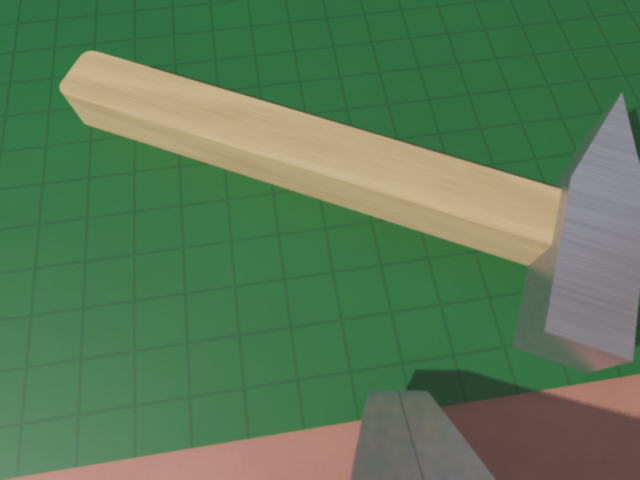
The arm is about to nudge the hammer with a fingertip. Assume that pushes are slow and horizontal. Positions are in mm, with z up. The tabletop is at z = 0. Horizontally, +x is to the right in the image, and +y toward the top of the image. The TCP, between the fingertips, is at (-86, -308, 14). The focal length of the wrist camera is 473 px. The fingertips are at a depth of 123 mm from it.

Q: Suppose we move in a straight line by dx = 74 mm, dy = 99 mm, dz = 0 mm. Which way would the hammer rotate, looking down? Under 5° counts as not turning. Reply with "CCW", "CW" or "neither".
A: CW
